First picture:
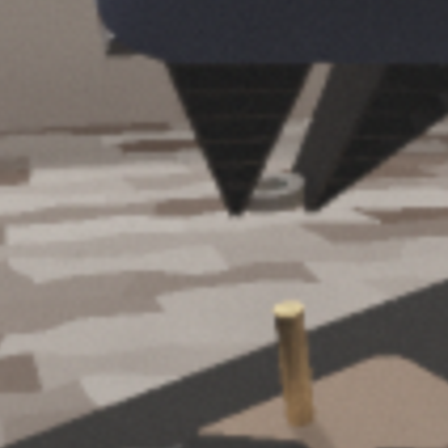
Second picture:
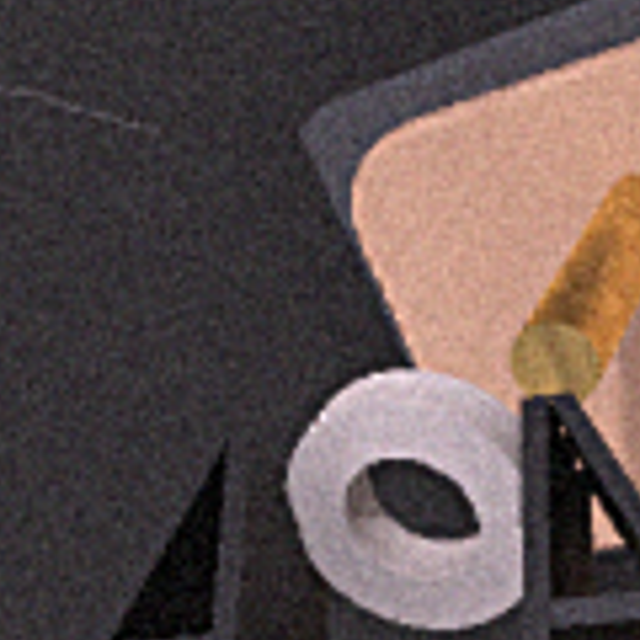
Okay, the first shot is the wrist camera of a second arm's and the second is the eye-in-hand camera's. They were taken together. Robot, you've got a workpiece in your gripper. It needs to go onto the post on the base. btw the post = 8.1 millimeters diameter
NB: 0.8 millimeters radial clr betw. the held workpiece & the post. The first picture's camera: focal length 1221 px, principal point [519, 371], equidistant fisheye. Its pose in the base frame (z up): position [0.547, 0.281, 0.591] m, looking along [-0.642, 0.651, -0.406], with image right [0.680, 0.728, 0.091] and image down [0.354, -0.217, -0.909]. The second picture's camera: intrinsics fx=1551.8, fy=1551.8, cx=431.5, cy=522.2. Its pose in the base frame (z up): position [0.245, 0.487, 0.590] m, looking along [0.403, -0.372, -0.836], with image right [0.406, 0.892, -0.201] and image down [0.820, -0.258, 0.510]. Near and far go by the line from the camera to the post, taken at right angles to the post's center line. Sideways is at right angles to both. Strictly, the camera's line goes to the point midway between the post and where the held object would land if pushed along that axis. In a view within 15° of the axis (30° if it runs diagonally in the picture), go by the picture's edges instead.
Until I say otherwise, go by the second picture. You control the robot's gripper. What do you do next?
Shift the workpiece 3.4 mm right and 4.7 mm away from the camera. Then slide it straight on.
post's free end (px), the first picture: [288, 308]
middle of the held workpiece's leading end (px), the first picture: [271, 201]
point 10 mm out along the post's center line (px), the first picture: [284, 274]
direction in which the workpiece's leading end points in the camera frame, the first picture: [0.01, 0.87, 0.49]
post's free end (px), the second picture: [554, 365]
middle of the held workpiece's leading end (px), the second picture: [433, 484]
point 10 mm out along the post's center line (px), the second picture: [522, 422]
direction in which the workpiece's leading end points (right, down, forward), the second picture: [0.32, -0.54, 0.78]
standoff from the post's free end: 29.1 mm
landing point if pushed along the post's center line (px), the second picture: [544, 303]
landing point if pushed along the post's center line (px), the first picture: [281, 300]
